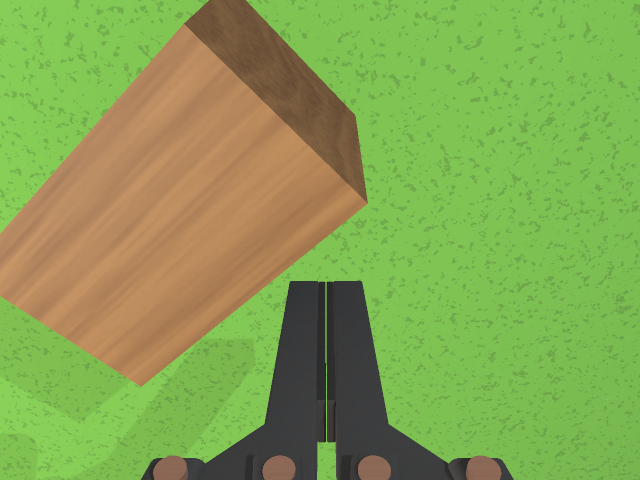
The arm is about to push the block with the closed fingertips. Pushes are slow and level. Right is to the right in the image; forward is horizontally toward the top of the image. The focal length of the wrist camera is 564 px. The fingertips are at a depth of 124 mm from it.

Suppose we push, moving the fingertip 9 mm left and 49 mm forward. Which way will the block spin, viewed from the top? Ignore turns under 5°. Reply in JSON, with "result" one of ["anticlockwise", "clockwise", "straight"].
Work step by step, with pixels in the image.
The push goes from [325, 300] to [277, 76].
In the image, it goes mostly up.
The center of mass is at [184, 184]. Projected to the push's height, it's at [174, 206].
The push's line passes right of the center of mass.
Pushing up, right of the center of mass, turns it counterclockwise.
Answer: {"result": "anticlockwise"}

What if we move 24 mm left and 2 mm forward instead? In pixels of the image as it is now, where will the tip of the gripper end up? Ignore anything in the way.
[214, 291]

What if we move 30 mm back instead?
[325, 398]

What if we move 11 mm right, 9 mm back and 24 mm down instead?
[366, 273]
